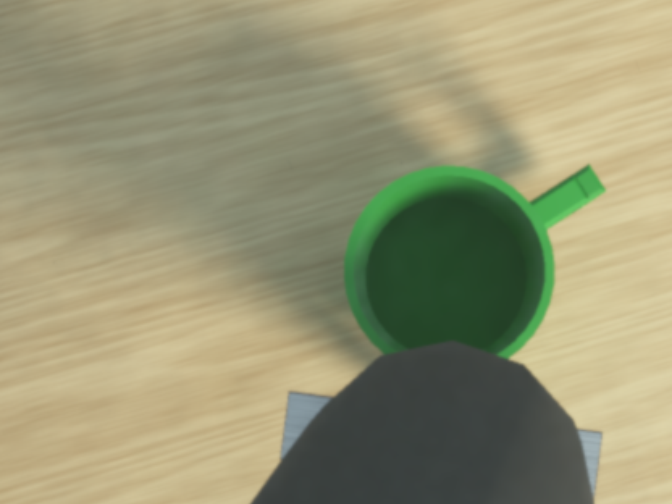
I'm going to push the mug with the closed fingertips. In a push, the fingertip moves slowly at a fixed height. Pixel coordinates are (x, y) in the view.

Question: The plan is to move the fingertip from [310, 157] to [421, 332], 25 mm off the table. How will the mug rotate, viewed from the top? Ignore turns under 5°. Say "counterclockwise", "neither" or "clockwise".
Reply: counterclockwise
